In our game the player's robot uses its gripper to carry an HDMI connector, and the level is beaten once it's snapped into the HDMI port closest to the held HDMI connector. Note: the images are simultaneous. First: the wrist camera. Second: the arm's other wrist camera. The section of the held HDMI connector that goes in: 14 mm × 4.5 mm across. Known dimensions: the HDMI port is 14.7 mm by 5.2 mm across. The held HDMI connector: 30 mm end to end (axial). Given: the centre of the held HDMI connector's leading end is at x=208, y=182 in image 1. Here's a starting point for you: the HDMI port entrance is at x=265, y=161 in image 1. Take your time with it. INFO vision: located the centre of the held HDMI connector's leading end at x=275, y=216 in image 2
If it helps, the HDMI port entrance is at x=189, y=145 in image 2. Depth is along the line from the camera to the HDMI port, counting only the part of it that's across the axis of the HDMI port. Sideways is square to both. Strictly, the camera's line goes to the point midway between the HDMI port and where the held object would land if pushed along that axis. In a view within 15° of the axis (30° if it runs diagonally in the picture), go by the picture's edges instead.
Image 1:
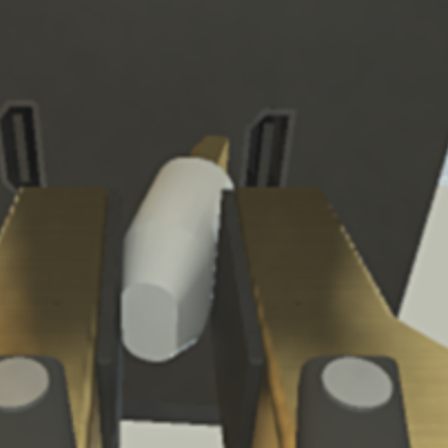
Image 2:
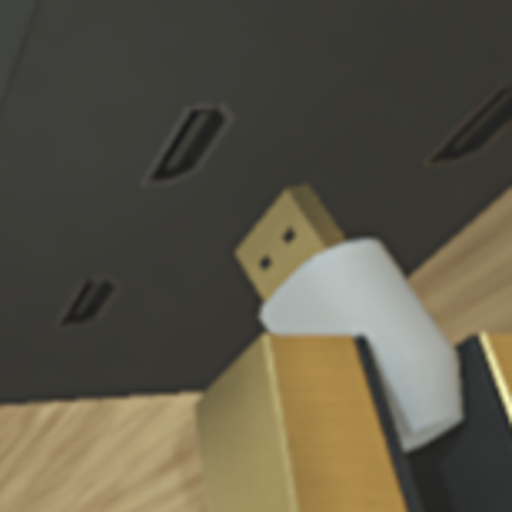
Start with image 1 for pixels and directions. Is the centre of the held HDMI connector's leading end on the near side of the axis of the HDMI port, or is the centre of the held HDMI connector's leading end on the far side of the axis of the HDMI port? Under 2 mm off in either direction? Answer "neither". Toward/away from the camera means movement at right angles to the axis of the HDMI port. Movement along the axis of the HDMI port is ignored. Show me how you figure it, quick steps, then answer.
Image 1: leading end at x=208, y=182, HDMI port at x=265, y=161
Image 2: leading end at x=275, y=216, HDMI port at x=189, y=145
Let g be the gap along the axis, d the offset away from image 1's camera, and s the offset to the right in image 1
s ≈ -8.1 mm
In image 1 it looks 1.7 mm out along the axis: 0.48 g + 0.87 d + 0.07 s = 1.7
In image 2 it looks 11.6 mm out along the axis: 0.86 g - 0.48 d - 0.2 s = 11.6
Solving: g = 10.0 mm, d = -2.9 mm
Answer: near side
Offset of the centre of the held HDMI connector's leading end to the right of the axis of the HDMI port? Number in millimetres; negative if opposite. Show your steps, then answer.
Leading end at x=208, y=182, HDMI port at x=265, y=161
Gap along the axis ≈ 10.0 mm
Pushed straight in, it lands at x=209, y=147
Its miss has a component of 55.4 px left
Scale that way ≈ 6.86 px/mm
Offset = 55.4 / 6.86 = 8.1 mm
Answer: -8.1
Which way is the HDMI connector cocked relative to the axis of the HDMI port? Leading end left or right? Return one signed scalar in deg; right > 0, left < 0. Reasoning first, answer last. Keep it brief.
Leading end at x=208, y=182
20 mm back along its center line: x=172, y=268
If it were straight, that would be at x=207, y=271
The difference has a component of 35.0 px left
At about 8.72 px/mm, that's 35.0 / 8.72 = 4.0 mm
Its tail end leans asin(4.0 / 20) = 12° that way, so its leading end points right
Answer: +12
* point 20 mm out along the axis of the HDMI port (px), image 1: x=274, y=238
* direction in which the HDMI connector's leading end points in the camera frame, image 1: [0.28, -0.61, 0.74]
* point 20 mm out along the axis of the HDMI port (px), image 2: x=238, y=285
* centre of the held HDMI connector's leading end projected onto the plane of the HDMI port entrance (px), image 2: x=249, y=150
